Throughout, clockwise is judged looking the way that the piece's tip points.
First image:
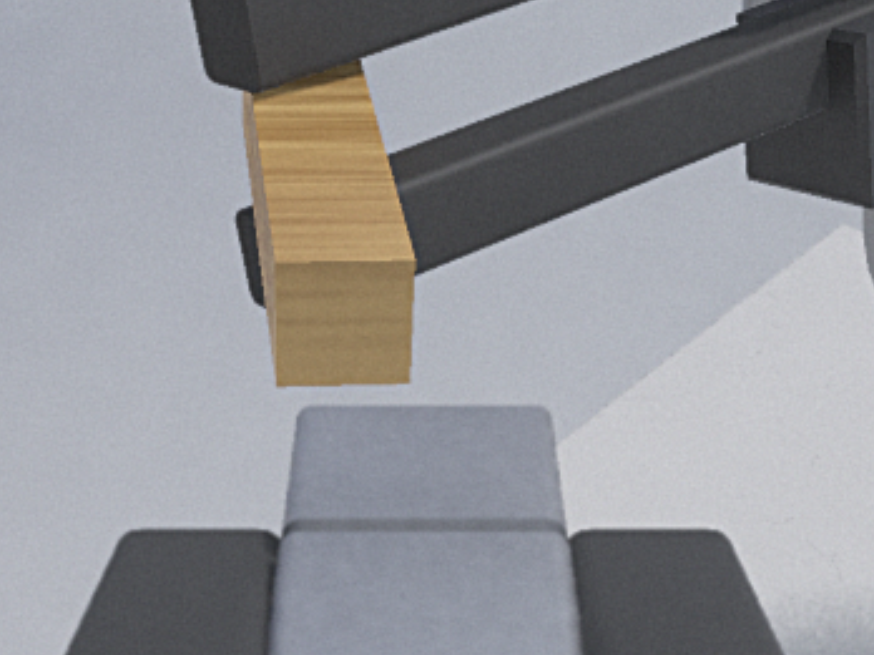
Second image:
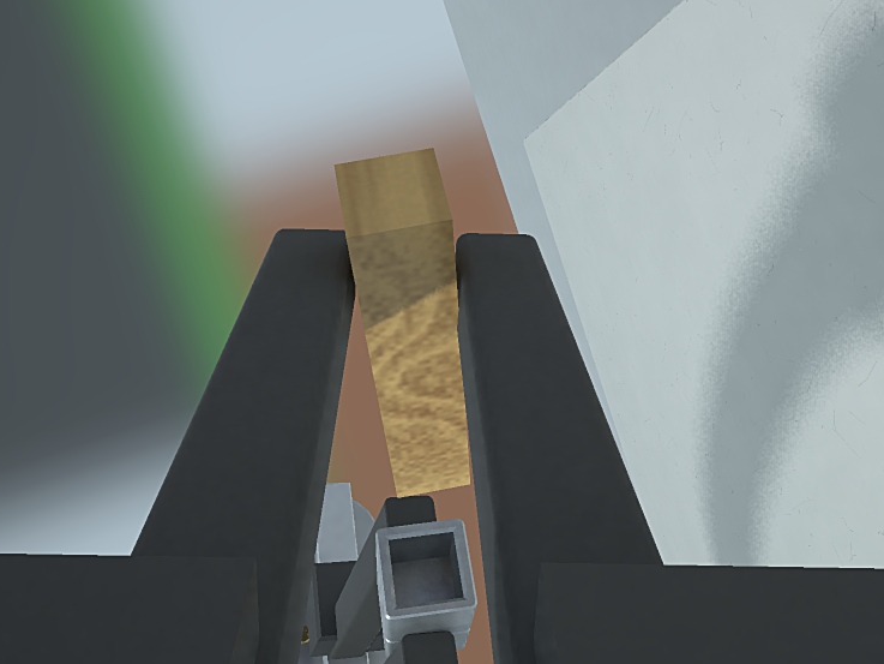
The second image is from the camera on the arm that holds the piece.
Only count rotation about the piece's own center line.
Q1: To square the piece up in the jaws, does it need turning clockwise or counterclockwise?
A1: clockwise
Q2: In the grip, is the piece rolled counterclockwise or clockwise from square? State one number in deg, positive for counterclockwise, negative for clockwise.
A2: 10
